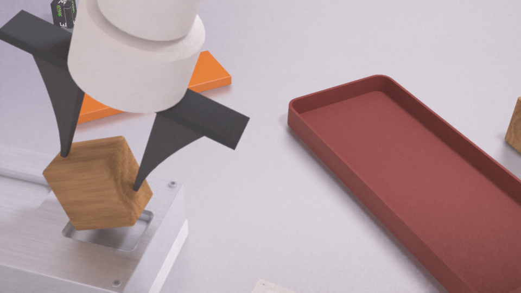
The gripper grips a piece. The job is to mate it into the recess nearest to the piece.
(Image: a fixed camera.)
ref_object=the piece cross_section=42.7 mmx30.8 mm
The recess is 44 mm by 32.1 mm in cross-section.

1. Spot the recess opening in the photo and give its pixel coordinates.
(108, 223)

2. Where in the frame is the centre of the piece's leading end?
(115, 212)

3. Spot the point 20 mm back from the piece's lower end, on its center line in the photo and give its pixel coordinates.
(101, 186)

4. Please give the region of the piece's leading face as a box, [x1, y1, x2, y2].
[77, 194, 153, 230]

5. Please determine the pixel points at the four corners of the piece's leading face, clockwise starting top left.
(98, 200), (153, 194), (133, 226), (77, 230)

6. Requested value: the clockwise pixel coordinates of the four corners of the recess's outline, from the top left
(87, 199), (152, 213), (131, 250), (63, 234)

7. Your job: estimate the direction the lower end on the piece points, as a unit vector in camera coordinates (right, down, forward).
[0.32, 0.81, 0.49]

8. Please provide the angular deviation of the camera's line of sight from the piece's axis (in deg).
60.6

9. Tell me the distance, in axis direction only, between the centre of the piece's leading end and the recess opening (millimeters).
9.2

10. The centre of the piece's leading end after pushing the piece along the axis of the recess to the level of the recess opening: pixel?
(116, 223)

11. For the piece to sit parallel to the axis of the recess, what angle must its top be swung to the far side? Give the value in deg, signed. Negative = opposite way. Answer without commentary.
-12.5

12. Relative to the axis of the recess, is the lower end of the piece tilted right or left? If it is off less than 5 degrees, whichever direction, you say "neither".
Right

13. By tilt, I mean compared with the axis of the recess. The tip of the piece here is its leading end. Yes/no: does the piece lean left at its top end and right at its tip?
yes

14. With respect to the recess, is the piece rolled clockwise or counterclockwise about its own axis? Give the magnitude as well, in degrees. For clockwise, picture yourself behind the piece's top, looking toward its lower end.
0.0 degrees

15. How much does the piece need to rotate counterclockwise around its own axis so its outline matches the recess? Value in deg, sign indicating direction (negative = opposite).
0.0

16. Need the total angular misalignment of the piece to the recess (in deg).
21.9
